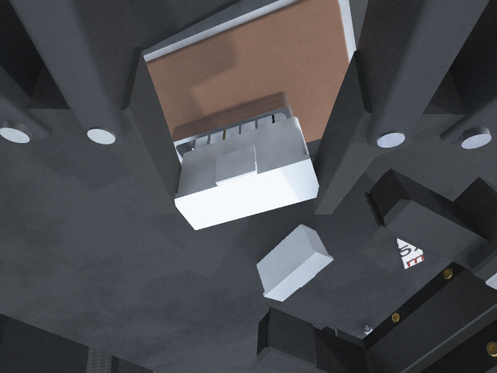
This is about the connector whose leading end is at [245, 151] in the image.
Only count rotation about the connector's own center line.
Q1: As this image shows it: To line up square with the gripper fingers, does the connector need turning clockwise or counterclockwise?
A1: clockwise
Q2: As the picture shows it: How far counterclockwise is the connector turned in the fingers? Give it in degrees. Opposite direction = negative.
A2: 21.6
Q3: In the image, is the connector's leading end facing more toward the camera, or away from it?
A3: away
